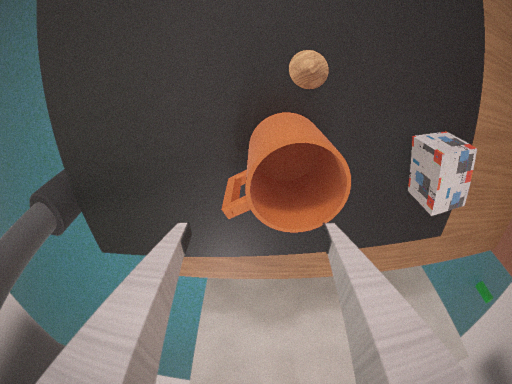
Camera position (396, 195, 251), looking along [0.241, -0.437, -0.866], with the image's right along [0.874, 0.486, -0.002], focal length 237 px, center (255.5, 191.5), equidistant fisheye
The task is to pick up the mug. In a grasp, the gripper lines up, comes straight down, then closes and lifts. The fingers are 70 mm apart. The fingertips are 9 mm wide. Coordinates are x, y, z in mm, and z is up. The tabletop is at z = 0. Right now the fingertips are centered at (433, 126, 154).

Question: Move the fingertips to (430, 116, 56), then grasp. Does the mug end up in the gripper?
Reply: Yes

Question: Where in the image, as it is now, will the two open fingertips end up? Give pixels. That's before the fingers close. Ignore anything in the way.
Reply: (209, 166) and (286, 166)

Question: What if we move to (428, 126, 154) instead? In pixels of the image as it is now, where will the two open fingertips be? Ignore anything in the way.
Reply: (182, 224) and (314, 225)

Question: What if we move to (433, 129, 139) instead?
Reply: (198, 208) and (318, 208)

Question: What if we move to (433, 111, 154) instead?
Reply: (182, 245) and (305, 246)

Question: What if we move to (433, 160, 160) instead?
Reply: (213, 185) and (364, 185)
